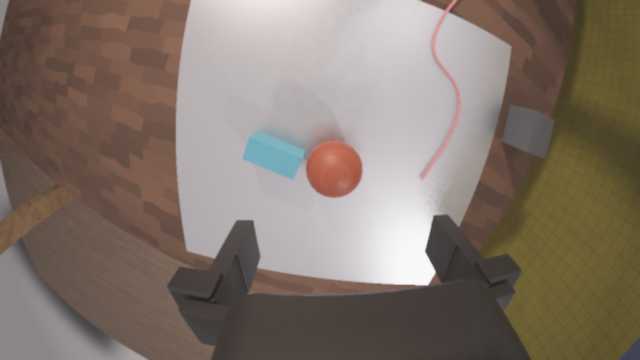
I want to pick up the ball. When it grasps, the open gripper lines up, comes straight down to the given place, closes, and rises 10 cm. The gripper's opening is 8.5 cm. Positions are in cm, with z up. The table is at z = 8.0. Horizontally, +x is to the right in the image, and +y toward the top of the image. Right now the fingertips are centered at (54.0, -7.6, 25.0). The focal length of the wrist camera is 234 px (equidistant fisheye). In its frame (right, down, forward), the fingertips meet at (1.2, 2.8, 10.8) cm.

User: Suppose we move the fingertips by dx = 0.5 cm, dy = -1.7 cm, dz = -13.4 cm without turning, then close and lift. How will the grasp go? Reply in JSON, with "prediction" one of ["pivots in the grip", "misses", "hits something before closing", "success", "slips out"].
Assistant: {"prediction": "success"}

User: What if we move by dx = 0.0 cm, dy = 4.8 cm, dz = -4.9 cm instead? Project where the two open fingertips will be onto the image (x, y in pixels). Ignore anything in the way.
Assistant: (269, 122) and (409, 121)

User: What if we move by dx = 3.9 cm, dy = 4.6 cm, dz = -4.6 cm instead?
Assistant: (336, 126) and (463, 130)

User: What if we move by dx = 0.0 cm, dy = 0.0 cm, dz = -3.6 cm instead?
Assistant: (271, 204) and (406, 201)

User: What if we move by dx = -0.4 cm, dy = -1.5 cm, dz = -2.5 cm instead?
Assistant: (264, 233) and (402, 230)

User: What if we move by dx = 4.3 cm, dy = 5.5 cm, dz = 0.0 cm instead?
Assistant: (353, 122) and (516, 132)

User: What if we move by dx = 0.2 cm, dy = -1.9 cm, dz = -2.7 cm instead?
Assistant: (274, 238) and (408, 234)

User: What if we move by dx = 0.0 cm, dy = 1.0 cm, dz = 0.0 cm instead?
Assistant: (254, 221) and (433, 216)
